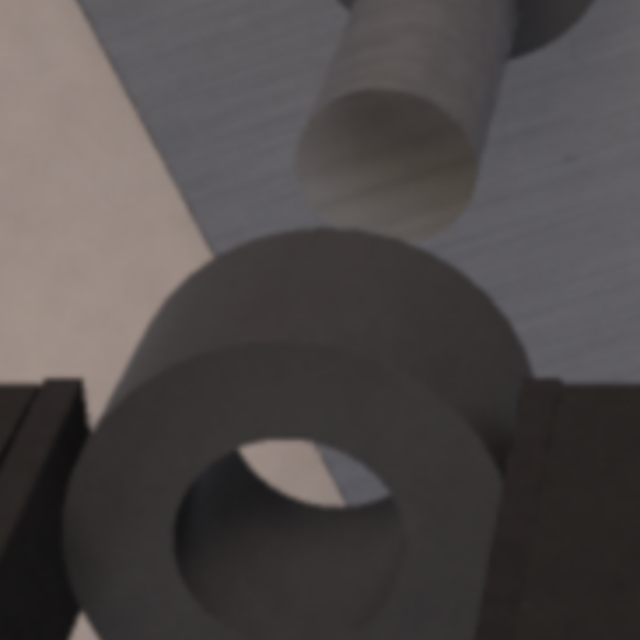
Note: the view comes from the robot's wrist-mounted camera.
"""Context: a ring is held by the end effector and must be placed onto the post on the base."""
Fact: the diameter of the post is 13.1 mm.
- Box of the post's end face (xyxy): [295, 88, 476, 244]
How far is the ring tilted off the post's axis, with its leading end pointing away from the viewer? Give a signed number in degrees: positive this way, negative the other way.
+6
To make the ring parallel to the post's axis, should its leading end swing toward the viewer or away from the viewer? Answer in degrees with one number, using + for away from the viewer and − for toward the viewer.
-6
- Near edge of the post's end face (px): (409, 93)
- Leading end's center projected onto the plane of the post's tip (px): (393, 222)
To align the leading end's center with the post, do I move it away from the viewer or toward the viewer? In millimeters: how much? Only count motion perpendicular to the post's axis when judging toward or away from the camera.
Toward, 4.3 mm
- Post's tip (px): (386, 167)
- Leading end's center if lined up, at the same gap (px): (326, 351)
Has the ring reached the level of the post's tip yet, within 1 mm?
No
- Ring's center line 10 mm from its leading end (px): (302, 506)
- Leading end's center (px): (335, 412)
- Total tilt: 6°
